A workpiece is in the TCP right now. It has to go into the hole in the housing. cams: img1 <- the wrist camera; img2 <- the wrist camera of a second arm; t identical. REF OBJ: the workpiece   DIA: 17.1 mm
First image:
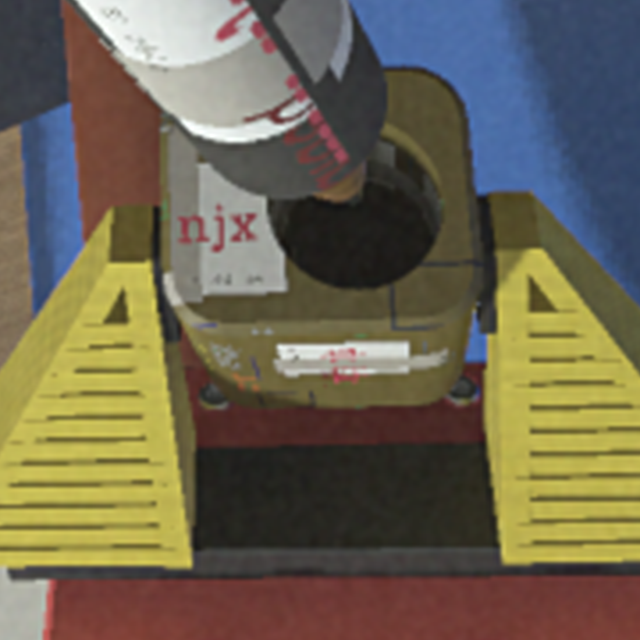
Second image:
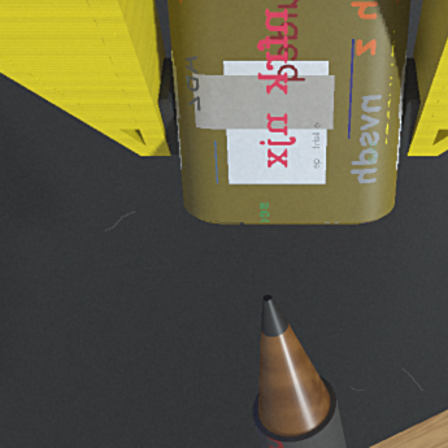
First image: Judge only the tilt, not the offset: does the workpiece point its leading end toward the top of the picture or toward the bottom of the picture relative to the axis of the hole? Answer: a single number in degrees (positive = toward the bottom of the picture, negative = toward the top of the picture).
2
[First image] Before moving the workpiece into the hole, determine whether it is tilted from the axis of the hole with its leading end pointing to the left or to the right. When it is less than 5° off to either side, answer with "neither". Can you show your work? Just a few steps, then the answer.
Leading end at (352, 195)
30 mm back along its center line: (283, 94)
If it were straight, that would be at (346, 105)
The difference has a component of 62.6 px to the left
At about 12.03 px/mm, that's 62.6 / 12.03 = 5.2 mm
Its rear end leans asin(5.2 / 30) = 10° that way, so its leading end points to the right
Final answer: Right
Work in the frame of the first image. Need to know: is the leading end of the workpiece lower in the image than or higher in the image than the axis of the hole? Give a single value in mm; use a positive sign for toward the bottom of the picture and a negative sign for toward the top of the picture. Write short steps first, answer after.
Leading end at (352, 195), hole at (354, 202)
Gap along the axis ≈ 21.2 mm
Pushed straight in, it lands at (356, 244)
Its miss has a component of 42.4 px toward the bottom of the picture
Scale that way ≈ 9.19 px/mm
Offset = 42.4 / 9.19 = 4.6 mm
Final answer: 4.6
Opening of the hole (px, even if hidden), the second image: (265, 183)
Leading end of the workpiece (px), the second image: (267, 297)
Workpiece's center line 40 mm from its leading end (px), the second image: (303, 441)
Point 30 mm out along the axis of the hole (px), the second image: (268, 318)
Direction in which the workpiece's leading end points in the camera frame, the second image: [-0.17, -0.86, -0.47]
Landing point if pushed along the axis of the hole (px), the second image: (265, 197)
